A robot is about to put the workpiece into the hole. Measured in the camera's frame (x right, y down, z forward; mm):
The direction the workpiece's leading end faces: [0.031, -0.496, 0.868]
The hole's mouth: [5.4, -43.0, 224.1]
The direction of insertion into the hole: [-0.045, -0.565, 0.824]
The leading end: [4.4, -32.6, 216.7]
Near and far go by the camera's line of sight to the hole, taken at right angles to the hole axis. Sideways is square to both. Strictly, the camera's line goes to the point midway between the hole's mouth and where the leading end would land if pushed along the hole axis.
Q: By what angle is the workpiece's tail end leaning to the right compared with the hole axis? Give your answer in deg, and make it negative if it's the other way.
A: -4
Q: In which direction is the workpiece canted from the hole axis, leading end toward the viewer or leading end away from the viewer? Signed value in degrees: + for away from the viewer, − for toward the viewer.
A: +5
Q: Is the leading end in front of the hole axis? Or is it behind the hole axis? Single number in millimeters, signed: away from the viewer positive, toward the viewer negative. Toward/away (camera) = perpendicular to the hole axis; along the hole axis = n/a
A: +4.1
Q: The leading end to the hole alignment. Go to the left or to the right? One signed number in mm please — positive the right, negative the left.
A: +2.2
